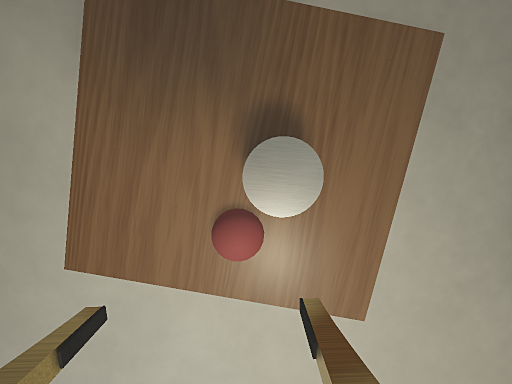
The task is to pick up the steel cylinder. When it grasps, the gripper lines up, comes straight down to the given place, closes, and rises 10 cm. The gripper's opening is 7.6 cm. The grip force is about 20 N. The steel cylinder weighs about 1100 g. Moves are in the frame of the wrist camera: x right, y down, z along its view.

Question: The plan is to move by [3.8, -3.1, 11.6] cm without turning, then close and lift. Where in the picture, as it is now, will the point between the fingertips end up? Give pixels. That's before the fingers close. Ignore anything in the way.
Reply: [275, 209]

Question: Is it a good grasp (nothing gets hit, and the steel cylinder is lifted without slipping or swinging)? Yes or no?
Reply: No
